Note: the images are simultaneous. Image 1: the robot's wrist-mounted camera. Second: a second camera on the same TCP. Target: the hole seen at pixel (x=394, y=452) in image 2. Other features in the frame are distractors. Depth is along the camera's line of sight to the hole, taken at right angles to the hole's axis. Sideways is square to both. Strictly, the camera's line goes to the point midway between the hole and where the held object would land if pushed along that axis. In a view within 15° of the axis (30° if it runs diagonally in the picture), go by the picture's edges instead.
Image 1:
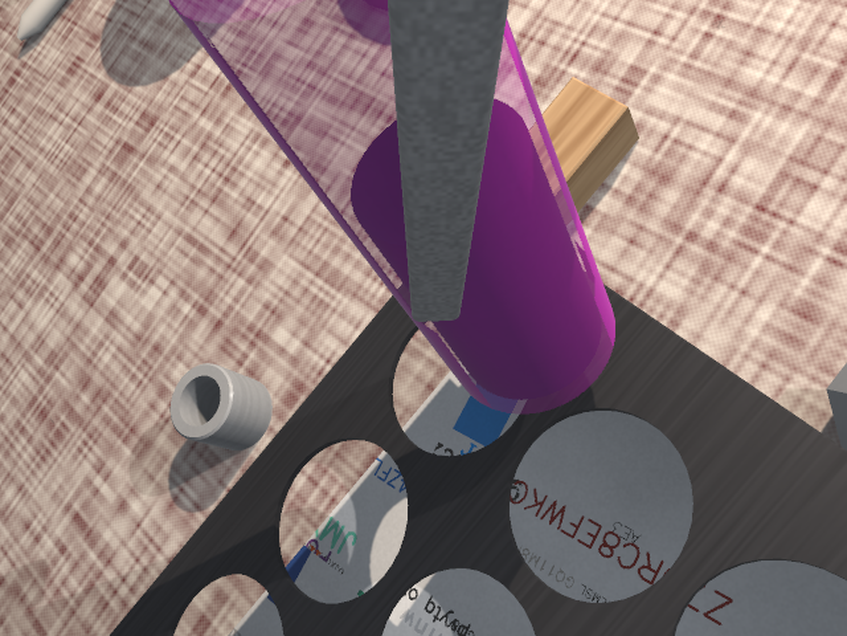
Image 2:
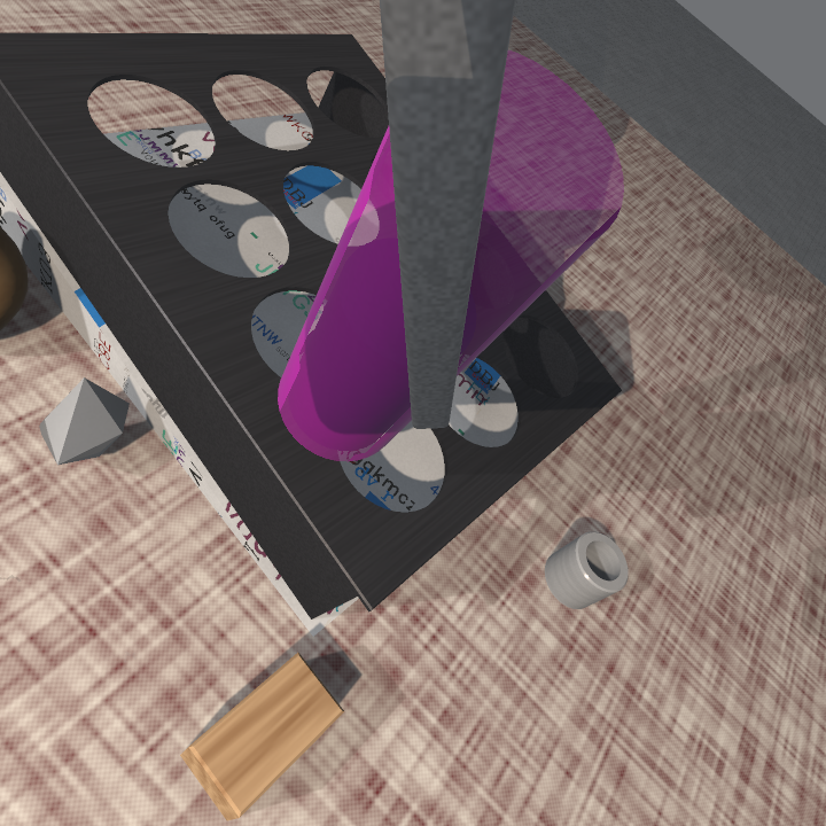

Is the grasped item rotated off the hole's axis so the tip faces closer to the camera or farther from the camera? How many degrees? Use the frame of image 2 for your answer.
farther, 10°
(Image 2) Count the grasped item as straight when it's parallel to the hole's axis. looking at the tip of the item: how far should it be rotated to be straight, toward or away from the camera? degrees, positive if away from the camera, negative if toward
-10°
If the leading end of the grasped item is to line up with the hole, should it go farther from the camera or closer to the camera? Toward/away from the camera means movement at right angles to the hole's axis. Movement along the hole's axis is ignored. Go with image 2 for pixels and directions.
farther
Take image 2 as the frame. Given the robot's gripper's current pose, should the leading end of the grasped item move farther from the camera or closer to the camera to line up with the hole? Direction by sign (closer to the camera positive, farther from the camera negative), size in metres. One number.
-0.010
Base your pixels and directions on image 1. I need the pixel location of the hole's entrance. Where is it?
(458, 374)
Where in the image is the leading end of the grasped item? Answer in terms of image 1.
(532, 339)
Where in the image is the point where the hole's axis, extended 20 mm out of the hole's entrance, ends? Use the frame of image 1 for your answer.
(400, 335)
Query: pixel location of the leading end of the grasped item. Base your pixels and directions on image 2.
(339, 403)
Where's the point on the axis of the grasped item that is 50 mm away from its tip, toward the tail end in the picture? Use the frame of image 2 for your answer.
(431, 269)
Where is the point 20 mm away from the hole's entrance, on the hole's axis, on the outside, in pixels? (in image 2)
(438, 415)
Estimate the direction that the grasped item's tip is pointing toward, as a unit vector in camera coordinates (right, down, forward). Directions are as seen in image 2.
[-0.37, 0.34, 0.86]
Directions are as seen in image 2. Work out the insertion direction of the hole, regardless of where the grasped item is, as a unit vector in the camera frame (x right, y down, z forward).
[-0.49, 0.42, 0.76]
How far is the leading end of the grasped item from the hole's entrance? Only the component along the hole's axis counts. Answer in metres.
0.012 m
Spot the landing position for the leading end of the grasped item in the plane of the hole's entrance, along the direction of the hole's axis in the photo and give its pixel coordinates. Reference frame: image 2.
(319, 426)
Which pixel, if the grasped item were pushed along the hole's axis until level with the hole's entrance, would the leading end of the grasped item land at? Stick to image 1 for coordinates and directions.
(559, 364)
